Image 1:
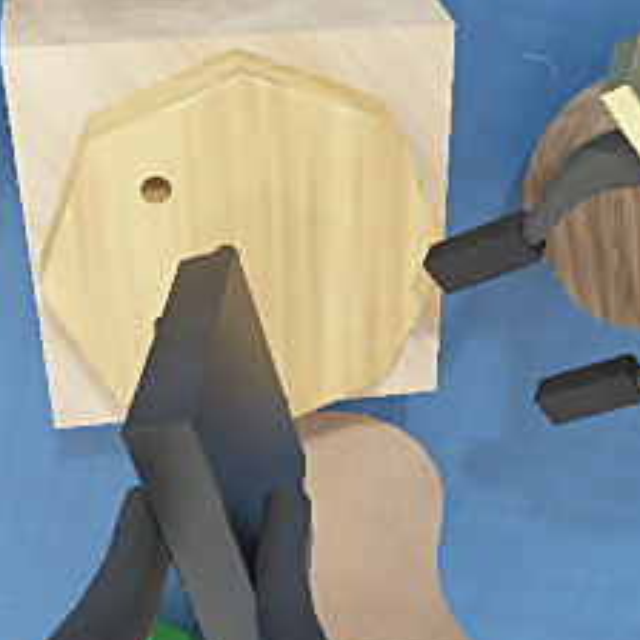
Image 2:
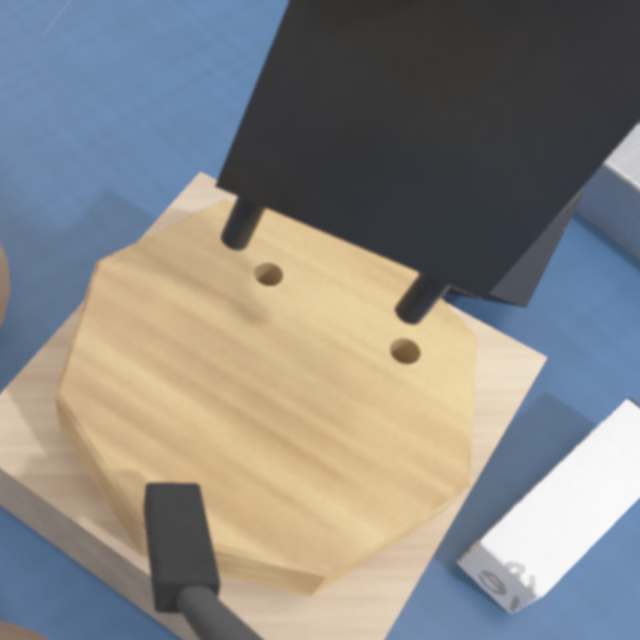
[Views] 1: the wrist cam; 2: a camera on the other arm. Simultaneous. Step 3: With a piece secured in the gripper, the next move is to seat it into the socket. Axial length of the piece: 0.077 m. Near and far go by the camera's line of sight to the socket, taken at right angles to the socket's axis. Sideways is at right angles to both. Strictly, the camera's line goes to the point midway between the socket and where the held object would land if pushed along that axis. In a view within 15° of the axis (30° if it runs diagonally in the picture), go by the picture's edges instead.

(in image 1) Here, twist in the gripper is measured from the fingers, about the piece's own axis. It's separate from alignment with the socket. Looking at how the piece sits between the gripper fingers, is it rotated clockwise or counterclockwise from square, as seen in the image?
Counterclockwise
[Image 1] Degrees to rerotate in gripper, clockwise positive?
+15.1°
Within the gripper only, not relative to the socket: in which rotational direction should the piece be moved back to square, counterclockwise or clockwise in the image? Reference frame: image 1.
Clockwise
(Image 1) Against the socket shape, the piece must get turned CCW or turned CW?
CW
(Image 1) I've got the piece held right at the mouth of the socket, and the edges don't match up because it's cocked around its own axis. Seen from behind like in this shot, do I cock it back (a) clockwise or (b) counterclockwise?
a
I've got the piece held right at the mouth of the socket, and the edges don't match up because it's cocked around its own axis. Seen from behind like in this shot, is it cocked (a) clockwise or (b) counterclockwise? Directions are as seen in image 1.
b
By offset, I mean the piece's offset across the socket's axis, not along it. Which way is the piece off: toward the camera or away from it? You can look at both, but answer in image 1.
Away from the camera, 3.1 mm.
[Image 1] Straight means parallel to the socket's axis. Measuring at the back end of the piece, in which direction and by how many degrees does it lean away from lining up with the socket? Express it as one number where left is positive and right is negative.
+11.0°
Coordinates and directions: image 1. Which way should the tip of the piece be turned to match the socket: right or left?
Left
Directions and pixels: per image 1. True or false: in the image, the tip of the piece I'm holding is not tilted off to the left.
True
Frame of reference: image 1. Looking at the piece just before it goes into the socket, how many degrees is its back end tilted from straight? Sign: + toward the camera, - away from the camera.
+7.6°
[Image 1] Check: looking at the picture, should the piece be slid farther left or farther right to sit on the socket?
Farther left
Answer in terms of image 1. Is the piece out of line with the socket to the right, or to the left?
right
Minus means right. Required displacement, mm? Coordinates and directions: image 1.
15.3 mm
